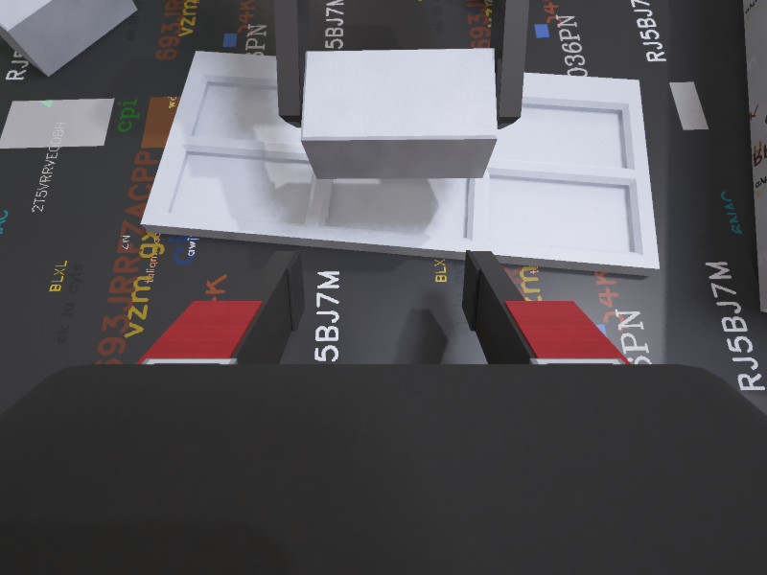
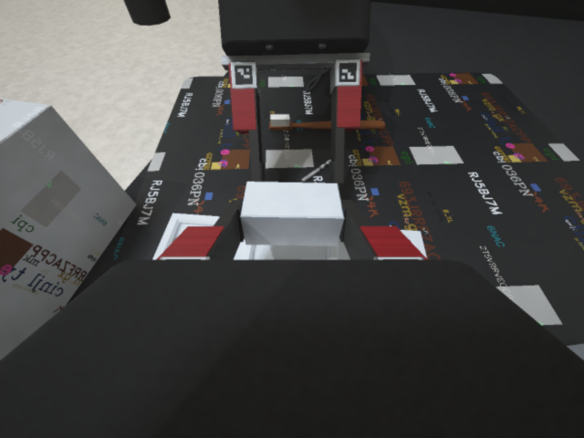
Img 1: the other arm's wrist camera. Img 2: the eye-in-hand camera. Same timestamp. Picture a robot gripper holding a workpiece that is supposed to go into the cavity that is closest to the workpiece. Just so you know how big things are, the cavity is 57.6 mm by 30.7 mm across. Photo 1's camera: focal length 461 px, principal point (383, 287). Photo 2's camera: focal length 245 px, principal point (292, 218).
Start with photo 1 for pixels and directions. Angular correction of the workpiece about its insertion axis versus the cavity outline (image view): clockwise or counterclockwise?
clockwise
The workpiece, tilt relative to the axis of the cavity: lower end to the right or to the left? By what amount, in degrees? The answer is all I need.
Right, 1°
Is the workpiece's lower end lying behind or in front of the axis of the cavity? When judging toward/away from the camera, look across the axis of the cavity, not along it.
Behind
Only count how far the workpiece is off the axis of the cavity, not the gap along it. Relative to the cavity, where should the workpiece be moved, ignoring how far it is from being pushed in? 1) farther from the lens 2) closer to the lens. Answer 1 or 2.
2
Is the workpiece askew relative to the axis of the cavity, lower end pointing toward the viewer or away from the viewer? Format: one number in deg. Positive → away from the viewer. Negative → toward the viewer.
8
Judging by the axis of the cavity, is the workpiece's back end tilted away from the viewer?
No
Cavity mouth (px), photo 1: (398, 196)
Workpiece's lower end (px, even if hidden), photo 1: (399, 140)
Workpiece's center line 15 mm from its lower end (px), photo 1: (398, 115)
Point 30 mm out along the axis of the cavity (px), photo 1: (399, 151)
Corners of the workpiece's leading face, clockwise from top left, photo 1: (322, 105), (477, 103), (479, 177), (319, 177)
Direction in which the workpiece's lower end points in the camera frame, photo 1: [0.04, 0.21, 0.98]
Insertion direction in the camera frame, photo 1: [0.02, 0.35, 0.94]
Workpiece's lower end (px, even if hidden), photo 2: (291, 227)
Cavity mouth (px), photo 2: (291, 246)
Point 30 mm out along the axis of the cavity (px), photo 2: (291, 225)
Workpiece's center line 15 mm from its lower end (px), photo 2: (291, 212)
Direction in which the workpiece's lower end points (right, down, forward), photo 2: [-0.03, 0.67, 0.74]
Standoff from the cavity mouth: 31.7 mm
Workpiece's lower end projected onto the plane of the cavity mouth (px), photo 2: (291, 249)
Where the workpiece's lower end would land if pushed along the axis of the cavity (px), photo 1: (398, 189)
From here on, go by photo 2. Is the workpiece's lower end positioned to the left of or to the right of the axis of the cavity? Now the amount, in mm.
Right, 0.2 mm
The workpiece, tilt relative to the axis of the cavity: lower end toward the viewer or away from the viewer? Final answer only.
Toward
